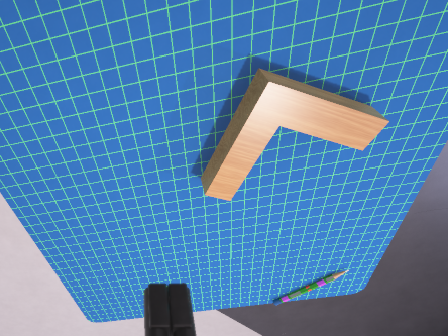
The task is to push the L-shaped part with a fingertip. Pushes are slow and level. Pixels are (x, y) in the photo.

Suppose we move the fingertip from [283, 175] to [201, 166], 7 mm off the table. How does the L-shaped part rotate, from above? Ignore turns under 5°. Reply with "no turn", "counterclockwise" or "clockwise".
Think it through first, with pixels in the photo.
In the photo, it goes mostly left.
The center of mass is at [277, 131]. Projected to the push's height, it's at [275, 127].
The push's line passes below the center of mass.
Pushing left, below the center of mass, turns it clockwise.
Answer: clockwise
